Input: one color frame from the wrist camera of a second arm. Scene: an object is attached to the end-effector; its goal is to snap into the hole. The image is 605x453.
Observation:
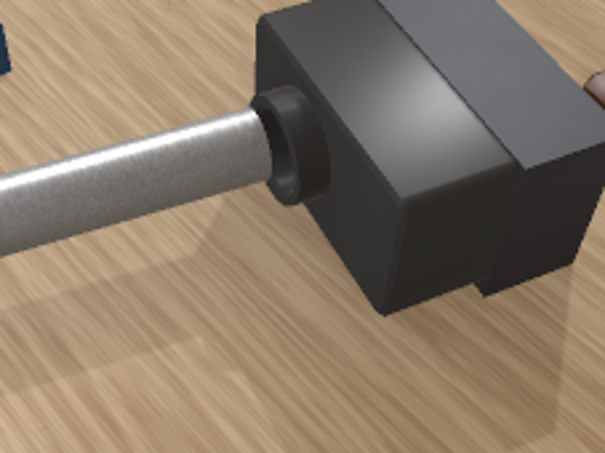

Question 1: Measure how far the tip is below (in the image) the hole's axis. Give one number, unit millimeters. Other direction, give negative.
-3.6
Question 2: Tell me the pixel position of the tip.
(257, 143)
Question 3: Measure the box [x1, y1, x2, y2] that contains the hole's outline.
[254, 109, 292, 192]
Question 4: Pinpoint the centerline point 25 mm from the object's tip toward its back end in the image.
(180, 165)
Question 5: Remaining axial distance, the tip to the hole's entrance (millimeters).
2.4 mm
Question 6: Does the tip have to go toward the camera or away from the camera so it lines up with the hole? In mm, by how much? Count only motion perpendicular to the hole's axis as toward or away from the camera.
Can't tell exactly from this view: somewhere between 11.0 mm toward and 1.0 mm toward. I'd look again from closer, or from another side.
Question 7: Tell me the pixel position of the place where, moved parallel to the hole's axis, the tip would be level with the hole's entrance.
(264, 141)
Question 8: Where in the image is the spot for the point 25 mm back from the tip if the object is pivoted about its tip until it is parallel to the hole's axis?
(181, 167)
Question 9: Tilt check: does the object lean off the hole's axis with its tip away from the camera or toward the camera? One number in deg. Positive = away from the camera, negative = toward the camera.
-2
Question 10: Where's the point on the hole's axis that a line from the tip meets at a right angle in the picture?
(265, 153)
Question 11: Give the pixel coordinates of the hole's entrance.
(272, 151)
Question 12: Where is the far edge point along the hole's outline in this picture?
(259, 155)
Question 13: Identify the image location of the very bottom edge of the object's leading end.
(267, 180)
